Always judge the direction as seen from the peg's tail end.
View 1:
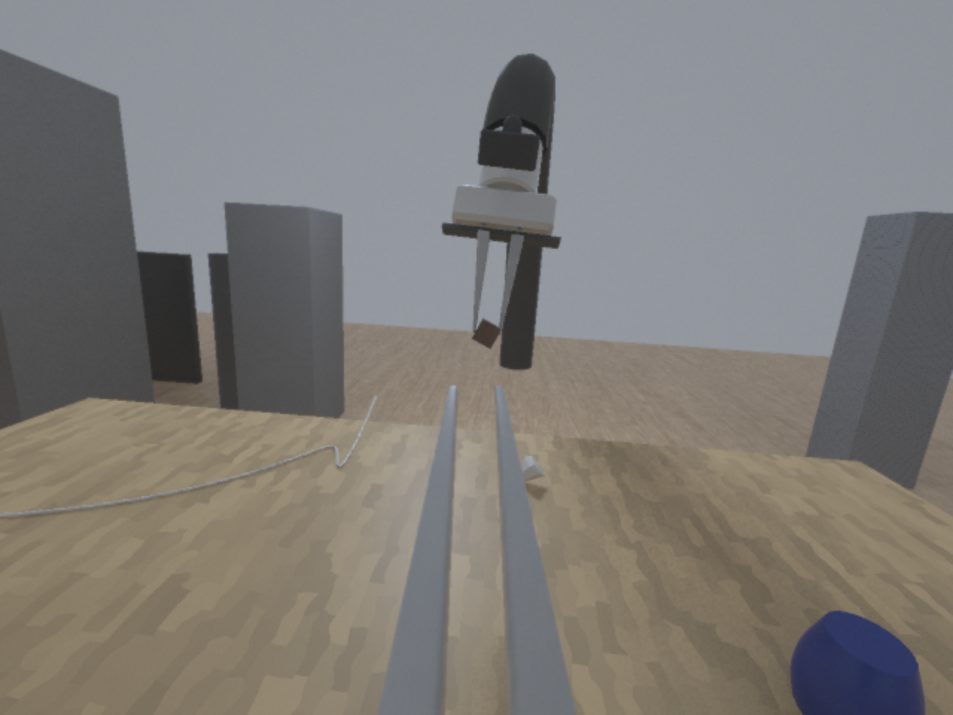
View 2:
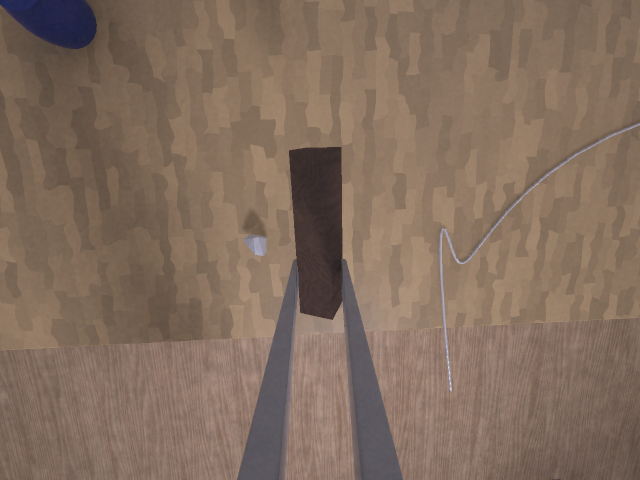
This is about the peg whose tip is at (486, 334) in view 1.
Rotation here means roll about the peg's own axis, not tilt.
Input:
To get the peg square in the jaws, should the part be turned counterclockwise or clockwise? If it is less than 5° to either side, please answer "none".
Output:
Clockwise
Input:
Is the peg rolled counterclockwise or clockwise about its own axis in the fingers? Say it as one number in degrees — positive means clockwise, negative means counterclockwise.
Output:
-21
